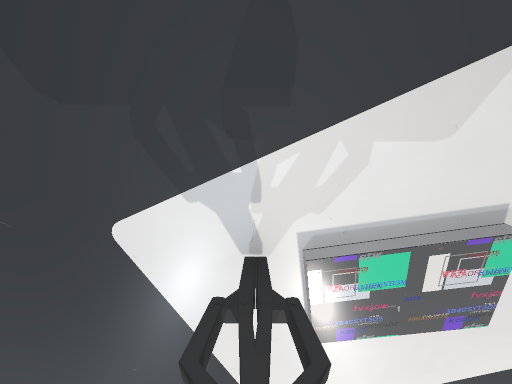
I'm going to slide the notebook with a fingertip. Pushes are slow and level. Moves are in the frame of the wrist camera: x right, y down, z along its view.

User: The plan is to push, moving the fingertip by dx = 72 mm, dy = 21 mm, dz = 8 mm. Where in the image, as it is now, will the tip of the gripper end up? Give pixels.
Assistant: (344, 284)

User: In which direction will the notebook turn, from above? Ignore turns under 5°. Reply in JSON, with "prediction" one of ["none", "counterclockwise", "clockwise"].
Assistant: {"prediction": "none"}
